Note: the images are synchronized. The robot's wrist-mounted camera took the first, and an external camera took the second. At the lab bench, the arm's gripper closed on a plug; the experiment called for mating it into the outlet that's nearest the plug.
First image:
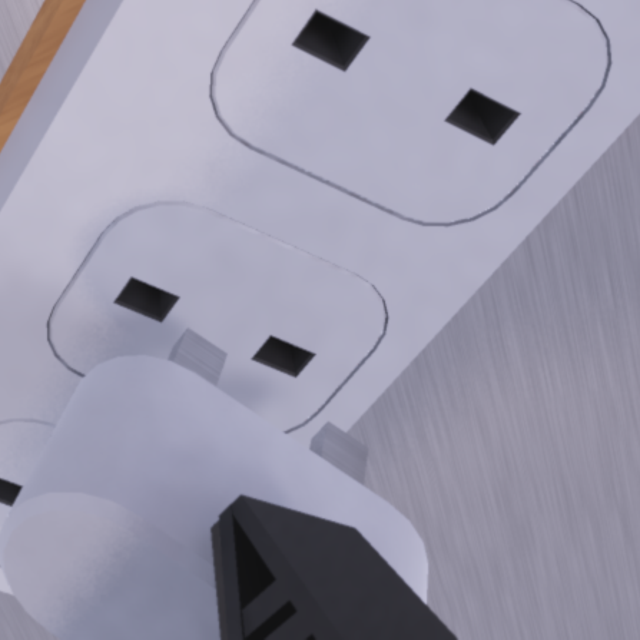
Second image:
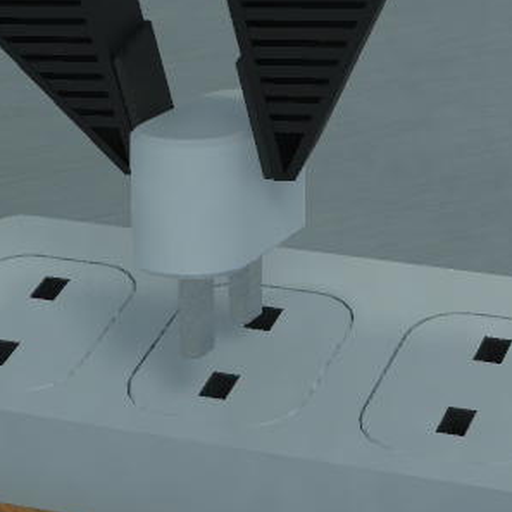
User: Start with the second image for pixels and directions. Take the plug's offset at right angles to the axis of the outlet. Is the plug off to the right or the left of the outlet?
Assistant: It's off to the left.

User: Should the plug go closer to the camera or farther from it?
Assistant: Farther

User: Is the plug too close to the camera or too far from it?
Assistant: Too close

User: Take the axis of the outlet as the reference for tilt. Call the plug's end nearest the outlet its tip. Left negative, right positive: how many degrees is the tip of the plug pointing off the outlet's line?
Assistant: -7°

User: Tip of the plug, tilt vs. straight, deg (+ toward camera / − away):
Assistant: 17°

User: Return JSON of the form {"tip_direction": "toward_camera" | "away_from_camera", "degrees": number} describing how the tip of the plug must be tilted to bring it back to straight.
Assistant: {"tip_direction": "away_from_camera", "degrees": 17}
